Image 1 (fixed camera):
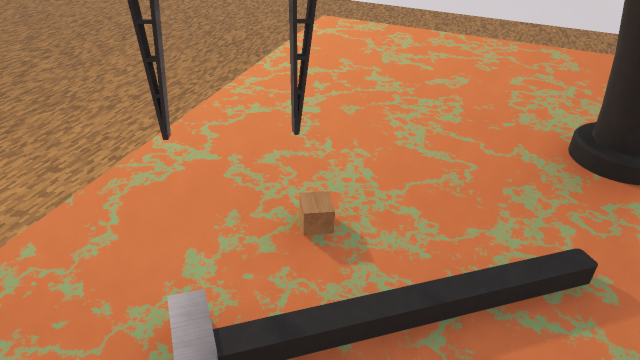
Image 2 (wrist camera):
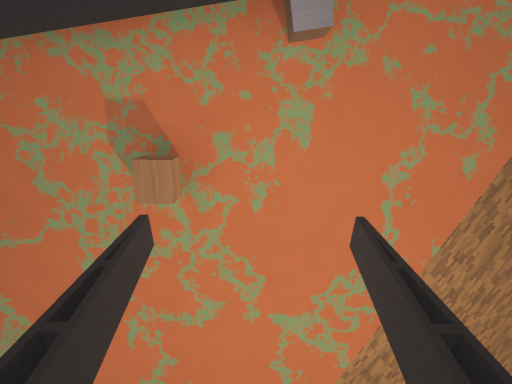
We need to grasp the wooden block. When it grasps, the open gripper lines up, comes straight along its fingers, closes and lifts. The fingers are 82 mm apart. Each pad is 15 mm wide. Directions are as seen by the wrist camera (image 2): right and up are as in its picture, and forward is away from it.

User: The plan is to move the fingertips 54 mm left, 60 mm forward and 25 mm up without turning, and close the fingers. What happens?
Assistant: It's held firmly, and lifts cleanly.

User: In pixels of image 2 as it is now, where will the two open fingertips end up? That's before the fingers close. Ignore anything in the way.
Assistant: (100, 176) and (233, 177)
